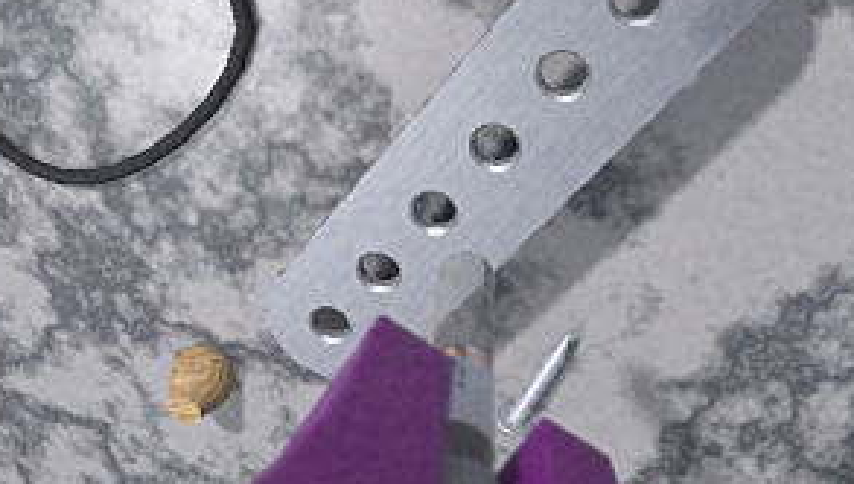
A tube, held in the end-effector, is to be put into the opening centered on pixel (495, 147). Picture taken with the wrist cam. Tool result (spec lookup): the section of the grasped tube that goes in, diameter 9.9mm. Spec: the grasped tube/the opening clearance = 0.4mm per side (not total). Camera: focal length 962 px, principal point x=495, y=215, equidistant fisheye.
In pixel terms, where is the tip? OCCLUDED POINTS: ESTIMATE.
x=465, y=277

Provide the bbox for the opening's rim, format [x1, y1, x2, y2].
[472, 127, 517, 167]

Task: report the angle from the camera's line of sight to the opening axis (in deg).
28°

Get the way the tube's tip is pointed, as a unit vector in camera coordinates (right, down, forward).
[0.00, -0.28, 0.96]

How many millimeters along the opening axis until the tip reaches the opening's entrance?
64 mm

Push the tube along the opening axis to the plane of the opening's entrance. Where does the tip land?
x=512, y=119

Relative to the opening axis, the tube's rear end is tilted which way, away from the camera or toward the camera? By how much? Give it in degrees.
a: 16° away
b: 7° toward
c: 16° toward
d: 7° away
c

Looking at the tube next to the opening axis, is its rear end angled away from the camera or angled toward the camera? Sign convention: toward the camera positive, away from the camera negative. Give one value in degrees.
16

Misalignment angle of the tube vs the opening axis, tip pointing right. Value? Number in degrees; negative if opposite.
-4

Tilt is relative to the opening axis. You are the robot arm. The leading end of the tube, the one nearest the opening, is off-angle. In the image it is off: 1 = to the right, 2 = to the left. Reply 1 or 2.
2

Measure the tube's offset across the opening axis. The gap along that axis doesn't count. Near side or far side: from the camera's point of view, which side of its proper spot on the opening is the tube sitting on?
Near side

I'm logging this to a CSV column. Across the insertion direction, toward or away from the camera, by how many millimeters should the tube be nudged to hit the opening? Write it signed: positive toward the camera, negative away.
-8

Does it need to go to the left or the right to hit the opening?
left

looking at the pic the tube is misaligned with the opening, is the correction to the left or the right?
to the left
